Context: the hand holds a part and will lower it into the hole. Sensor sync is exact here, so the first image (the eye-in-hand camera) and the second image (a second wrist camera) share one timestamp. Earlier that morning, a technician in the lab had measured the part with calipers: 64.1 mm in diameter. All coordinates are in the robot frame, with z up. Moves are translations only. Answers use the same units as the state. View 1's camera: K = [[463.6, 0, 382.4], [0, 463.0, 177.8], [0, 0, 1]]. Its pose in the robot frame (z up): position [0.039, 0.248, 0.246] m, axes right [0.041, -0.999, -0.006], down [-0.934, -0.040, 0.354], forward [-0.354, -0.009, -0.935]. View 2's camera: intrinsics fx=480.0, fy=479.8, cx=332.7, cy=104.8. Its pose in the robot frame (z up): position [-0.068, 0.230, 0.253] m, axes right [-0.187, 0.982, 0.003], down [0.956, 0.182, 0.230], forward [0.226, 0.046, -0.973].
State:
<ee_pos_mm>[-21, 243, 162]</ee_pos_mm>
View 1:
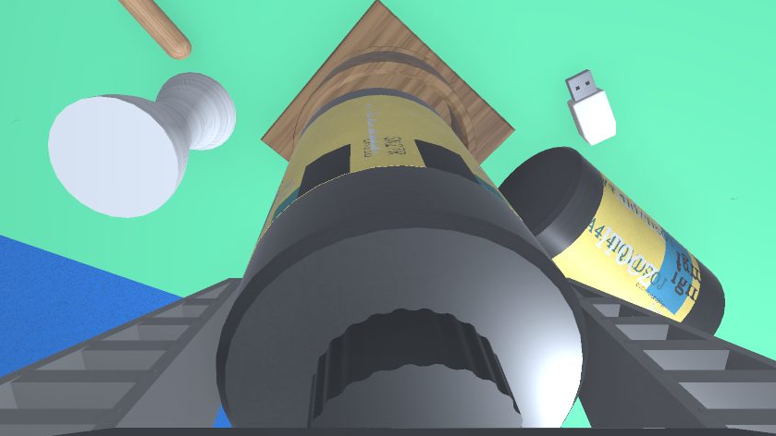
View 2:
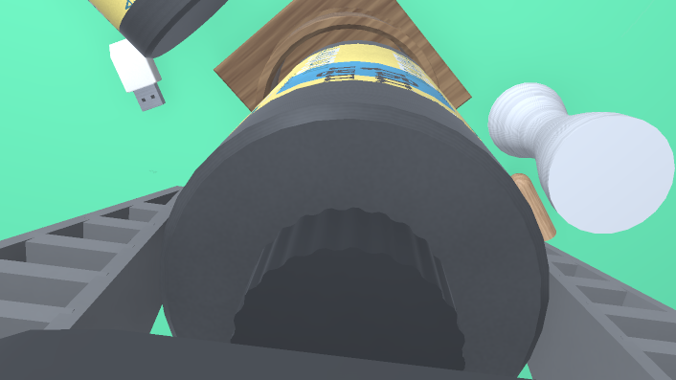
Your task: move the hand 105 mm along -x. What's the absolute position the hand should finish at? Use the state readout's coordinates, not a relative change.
[-126, 243, 162]
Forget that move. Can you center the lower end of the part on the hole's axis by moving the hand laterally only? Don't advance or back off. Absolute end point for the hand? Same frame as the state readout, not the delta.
[-21, 240, 162]
